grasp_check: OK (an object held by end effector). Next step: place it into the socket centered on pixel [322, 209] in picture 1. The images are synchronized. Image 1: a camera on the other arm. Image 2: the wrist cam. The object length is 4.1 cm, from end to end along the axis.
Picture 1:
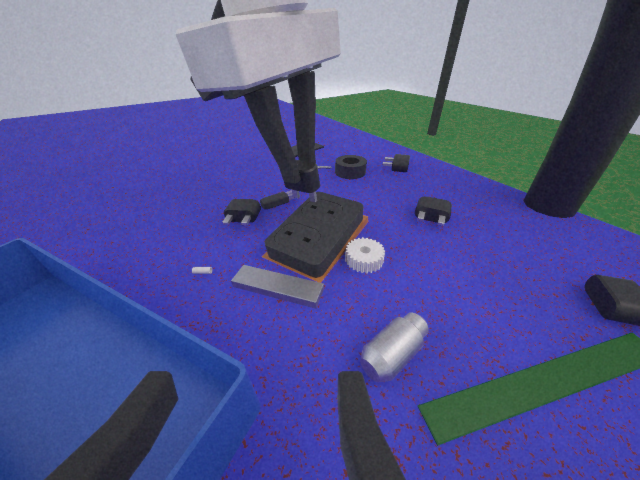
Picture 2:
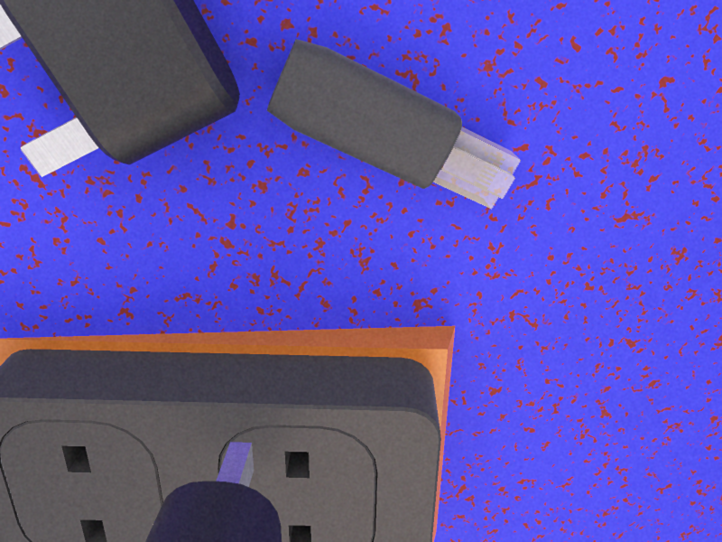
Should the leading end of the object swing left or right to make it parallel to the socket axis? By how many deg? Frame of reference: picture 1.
left, 4 deg

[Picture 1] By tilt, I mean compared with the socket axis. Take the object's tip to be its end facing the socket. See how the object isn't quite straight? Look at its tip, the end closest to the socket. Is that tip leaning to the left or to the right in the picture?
Right

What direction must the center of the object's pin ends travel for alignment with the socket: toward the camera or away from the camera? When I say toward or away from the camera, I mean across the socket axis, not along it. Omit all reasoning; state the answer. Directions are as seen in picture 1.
toward
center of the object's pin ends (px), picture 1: (305, 199)
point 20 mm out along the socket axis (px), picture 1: (320, 194)
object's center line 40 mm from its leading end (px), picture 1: (298, 165)
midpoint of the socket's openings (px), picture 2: (298, 502)
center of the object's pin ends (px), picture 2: (246, 500)
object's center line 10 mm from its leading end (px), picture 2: (235, 540)
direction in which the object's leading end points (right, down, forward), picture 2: [0.04, -0.39, 0.92]
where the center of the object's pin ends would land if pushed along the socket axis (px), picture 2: (258, 448)
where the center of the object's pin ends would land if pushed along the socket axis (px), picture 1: (306, 210)
